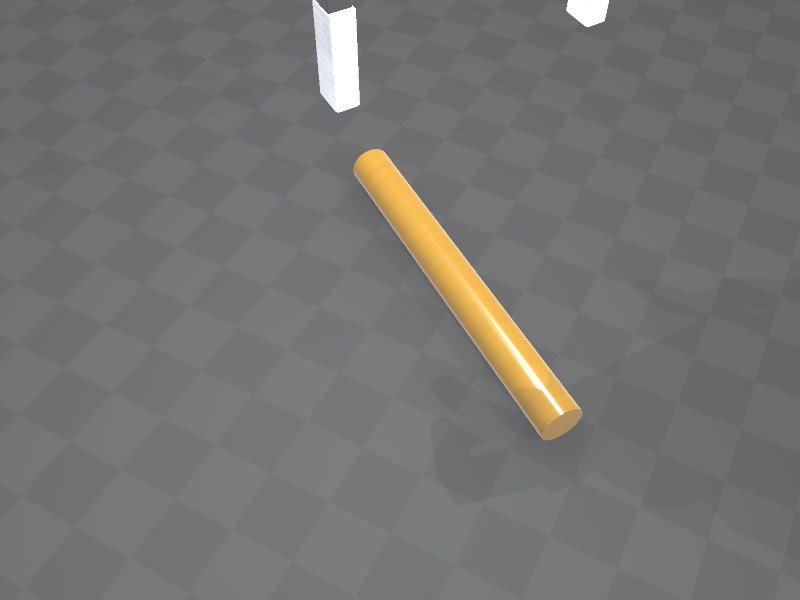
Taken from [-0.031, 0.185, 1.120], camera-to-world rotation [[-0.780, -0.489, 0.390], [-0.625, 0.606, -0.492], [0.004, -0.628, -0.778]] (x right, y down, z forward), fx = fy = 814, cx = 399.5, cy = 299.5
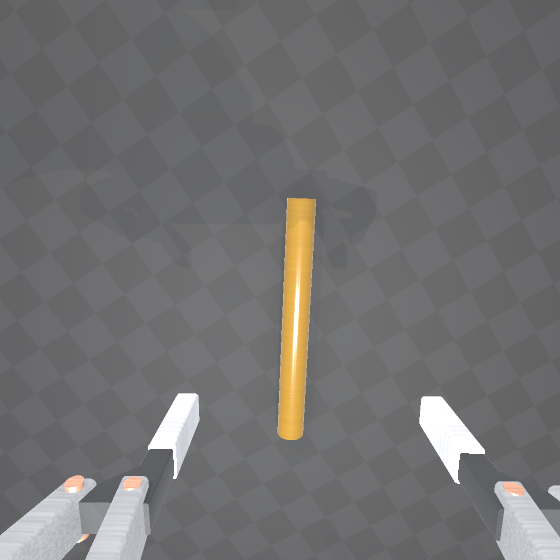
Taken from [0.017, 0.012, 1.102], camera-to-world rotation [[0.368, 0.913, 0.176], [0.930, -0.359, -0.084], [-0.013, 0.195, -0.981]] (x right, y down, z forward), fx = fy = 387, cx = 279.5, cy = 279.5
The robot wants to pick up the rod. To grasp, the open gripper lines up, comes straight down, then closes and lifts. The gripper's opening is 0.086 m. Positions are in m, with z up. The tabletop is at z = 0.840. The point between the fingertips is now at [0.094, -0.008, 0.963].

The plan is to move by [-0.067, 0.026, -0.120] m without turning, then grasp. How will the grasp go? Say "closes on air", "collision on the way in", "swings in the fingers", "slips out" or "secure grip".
secure grip

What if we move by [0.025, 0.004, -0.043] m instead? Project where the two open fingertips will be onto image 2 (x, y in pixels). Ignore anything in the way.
[244, 403] and [413, 405]

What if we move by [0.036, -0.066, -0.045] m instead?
[133, 461] and [293, 463]
